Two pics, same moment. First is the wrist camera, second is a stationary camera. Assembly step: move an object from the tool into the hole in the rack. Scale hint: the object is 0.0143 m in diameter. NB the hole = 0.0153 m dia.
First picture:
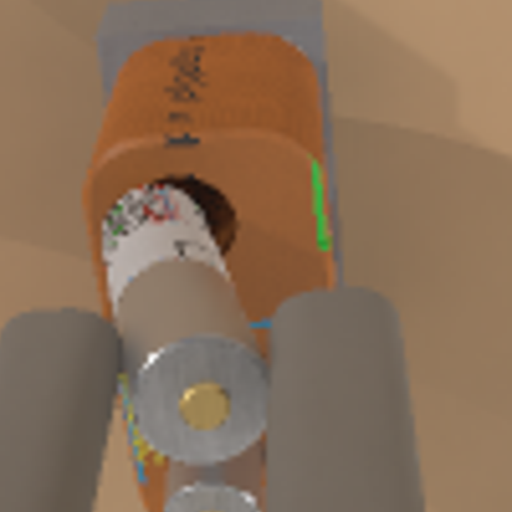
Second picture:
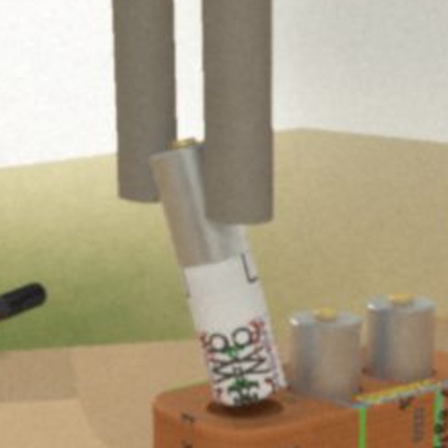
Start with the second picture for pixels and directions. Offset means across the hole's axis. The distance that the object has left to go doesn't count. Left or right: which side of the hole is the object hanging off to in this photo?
right
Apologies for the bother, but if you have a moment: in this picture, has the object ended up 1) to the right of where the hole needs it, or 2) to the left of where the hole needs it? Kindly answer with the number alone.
1
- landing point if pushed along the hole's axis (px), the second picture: (251, 412)
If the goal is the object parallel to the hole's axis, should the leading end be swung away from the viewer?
yes
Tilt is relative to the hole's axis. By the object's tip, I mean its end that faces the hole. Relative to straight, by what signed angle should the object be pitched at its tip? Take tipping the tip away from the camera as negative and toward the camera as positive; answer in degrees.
-4°
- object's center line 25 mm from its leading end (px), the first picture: (175, 306)
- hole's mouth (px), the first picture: (181, 225)
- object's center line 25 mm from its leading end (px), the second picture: (218, 271)
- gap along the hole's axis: 3.8 mm
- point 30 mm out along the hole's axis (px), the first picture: (163, 351)
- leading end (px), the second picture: (251, 393)
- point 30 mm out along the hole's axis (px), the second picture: (244, 259)
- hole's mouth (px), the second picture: (244, 407)
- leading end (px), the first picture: (154, 235)
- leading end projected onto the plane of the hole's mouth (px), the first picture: (156, 221)
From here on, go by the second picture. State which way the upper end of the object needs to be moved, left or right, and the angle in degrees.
Right, 15 degrees
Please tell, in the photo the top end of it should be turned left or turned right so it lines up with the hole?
right
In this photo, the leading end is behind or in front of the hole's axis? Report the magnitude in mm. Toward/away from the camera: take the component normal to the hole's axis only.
in front, 3.1 mm
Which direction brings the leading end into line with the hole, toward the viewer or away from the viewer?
away
